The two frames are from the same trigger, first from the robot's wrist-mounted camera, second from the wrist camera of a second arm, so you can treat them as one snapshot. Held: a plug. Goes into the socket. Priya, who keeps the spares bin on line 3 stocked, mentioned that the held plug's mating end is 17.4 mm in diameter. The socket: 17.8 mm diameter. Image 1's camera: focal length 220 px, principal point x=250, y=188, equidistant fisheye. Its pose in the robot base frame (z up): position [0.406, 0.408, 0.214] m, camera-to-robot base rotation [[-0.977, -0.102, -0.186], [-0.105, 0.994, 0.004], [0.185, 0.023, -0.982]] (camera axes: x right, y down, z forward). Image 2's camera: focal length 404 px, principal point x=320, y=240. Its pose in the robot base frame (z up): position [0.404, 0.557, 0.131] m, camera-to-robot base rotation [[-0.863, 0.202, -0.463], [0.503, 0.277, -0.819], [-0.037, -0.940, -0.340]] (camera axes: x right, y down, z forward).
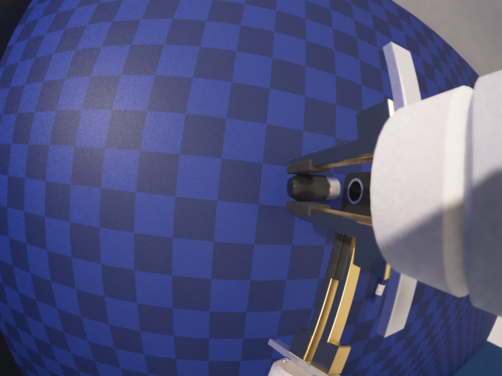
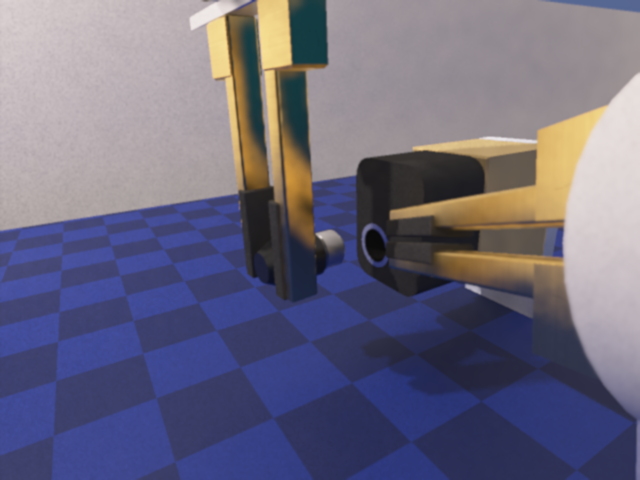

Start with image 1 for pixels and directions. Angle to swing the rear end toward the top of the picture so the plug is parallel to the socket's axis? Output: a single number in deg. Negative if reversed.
5

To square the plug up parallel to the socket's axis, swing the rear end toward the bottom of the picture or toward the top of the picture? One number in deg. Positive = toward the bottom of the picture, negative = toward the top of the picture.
-5

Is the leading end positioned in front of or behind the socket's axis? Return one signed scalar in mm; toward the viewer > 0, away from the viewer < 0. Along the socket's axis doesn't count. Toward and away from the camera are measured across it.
4.5

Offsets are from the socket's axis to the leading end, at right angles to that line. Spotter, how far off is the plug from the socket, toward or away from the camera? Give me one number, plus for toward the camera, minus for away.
+4.5 mm
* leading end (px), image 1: x=336, y=188
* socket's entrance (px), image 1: x=354, y=191
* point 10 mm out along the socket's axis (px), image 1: x=345, y=190
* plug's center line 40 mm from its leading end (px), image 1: x=291, y=187
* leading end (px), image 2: x=337, y=246
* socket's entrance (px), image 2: x=374, y=245
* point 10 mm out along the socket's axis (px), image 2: x=358, y=249
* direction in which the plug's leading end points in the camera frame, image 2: [0.82, -0.22, 0.53]
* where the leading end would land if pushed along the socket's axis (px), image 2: x=374, y=237
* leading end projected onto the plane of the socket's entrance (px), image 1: x=358, y=191

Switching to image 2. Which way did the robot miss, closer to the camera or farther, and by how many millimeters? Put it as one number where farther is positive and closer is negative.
-1.8 mm

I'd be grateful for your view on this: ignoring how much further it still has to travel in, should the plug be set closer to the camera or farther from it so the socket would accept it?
farther
